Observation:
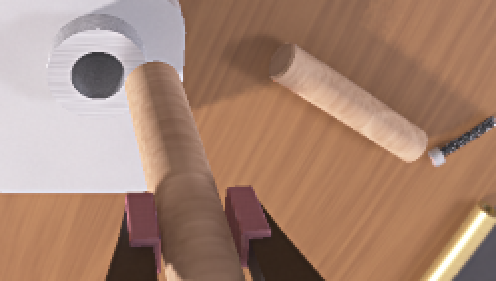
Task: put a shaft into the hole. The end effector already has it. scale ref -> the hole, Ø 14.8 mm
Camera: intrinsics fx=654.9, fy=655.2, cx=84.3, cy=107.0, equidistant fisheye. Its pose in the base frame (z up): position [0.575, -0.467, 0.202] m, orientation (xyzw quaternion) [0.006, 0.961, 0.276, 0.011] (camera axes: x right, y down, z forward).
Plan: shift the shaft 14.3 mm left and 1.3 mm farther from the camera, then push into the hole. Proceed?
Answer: Not yet. Swing the shaft's back end 5° left and 7° closer to the camera, pivoting on its tip. Then make that move, and guide it straight in.
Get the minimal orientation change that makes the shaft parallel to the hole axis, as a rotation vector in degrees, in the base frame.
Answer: [7, 6, 0]
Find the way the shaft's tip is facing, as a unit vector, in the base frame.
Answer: [0.10, -0.11, -0.99]
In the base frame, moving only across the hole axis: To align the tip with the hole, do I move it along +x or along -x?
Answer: +x
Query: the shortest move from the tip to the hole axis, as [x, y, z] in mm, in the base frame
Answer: [14.2, 2.3, 0.0]
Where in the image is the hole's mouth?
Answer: (97, 75)
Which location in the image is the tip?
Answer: (152, 82)
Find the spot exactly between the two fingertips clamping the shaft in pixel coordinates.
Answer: (189, 206)
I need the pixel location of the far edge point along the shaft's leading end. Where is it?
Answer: (152, 101)
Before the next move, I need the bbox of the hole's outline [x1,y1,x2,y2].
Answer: [70, 51, 124, 98]
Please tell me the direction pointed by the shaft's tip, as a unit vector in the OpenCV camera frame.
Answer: [-0.09, -0.62, 0.78]
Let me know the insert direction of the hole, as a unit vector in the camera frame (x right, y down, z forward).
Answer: [0.02, -0.53, 0.85]
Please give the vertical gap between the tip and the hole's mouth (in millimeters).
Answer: 7.7
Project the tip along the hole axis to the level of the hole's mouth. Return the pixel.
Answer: (150, 67)
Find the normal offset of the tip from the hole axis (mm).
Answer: 14.4
